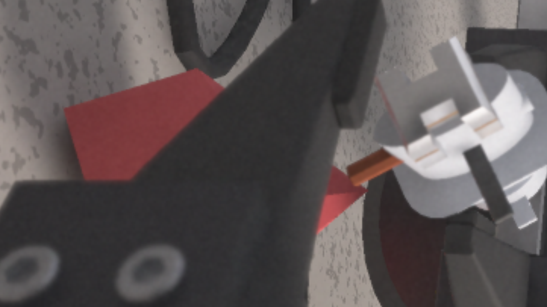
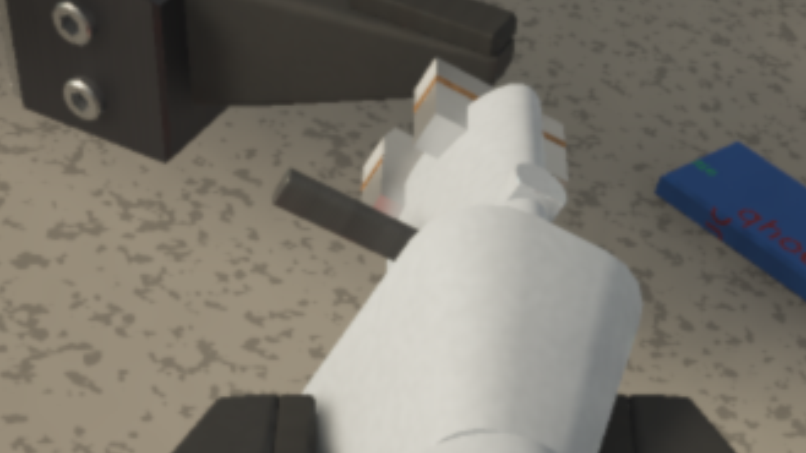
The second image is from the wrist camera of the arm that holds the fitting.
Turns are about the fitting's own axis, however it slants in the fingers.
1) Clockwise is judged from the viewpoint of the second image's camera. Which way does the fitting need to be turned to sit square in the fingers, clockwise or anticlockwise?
anticlockwise

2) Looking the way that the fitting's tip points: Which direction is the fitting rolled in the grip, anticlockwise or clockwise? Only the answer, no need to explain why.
clockwise

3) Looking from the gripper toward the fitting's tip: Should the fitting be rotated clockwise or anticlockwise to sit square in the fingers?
anticlockwise

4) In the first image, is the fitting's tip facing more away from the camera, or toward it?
toward
